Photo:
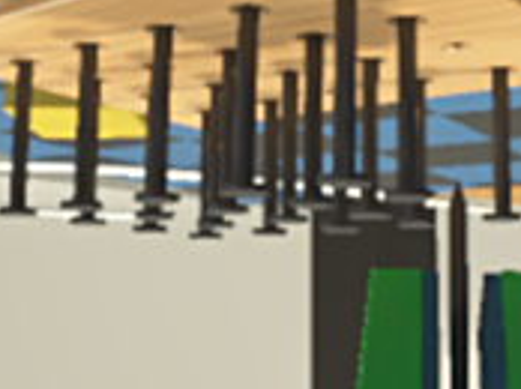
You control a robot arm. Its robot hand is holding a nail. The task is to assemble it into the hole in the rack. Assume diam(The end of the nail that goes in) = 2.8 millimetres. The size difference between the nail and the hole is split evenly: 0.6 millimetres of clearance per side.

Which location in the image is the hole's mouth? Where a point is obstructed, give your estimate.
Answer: (457, 47)
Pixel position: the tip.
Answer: (458, 180)
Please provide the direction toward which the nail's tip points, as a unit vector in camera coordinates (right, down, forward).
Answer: [0.01, -0.90, 0.43]
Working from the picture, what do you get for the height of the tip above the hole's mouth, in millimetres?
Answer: 19
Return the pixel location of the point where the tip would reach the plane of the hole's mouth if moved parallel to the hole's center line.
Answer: (456, 46)
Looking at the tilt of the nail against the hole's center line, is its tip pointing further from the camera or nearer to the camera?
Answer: further
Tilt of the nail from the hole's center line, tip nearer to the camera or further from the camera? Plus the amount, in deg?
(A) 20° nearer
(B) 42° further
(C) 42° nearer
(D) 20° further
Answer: D
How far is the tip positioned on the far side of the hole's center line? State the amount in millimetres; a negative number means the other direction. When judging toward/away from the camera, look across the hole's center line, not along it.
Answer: -1
